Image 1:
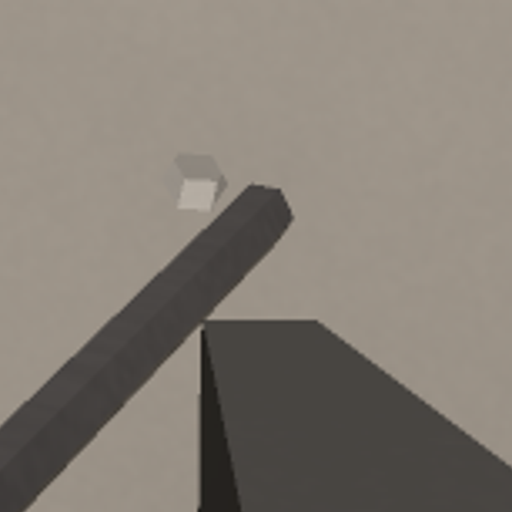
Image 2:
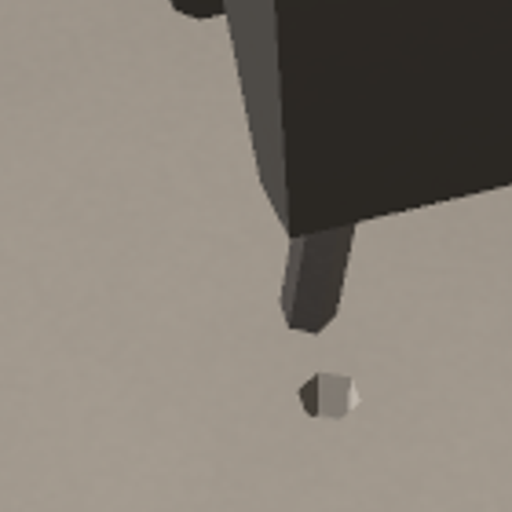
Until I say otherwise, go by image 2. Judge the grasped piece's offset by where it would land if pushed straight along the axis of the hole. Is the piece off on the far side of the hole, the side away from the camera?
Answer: Yes
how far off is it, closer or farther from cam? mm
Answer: farther, 3.6 mm
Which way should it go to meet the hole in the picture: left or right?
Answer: Right
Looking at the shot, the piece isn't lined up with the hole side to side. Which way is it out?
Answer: Left
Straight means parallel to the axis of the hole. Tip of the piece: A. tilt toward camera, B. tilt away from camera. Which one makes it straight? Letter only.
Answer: A
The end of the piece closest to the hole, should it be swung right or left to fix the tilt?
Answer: It should be swung right.
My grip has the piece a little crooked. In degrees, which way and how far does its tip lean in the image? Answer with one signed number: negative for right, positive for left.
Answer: 4°
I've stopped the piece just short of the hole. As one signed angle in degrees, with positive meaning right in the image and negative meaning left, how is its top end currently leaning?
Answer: 4°
